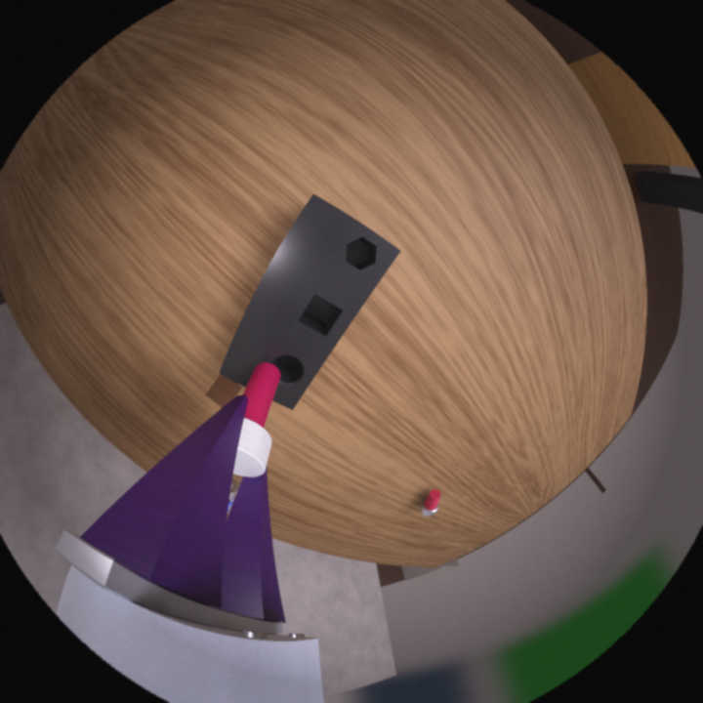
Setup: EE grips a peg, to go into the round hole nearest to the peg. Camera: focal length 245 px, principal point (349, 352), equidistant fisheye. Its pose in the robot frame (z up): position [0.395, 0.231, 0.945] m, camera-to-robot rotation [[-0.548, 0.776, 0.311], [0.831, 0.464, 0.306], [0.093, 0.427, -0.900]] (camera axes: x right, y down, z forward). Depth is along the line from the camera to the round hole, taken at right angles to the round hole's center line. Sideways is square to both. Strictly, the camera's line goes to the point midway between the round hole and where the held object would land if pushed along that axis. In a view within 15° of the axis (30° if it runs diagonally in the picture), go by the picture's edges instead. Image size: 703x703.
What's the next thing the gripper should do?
Swing the peg's back end 11° closer to the camera, pivoting on its leading end. Move the peg 10.6 mm right and 5.3 mm closer to the camera. Then guide it straight in.
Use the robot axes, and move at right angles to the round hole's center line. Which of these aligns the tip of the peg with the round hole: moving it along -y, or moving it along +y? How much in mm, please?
9.6 mm +y
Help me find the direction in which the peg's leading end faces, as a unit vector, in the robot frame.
[-0.19, 0.00, -0.98]
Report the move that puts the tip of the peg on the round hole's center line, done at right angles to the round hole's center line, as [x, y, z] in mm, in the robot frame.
[-7.0, 9.6, 0.0]
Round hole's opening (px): (287, 370)
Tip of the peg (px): (267, 373)
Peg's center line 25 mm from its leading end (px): (255, 403)
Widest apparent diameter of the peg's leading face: 27 px
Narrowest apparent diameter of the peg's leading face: 19 px
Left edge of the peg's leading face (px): (255, 368)
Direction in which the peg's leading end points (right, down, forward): [0.01, -0.57, 0.82]
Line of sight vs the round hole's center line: 31°
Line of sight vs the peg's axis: 43°
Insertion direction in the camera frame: [-0.09, -0.43, 0.90]
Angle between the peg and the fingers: 11°
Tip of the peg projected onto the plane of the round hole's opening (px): (268, 372)
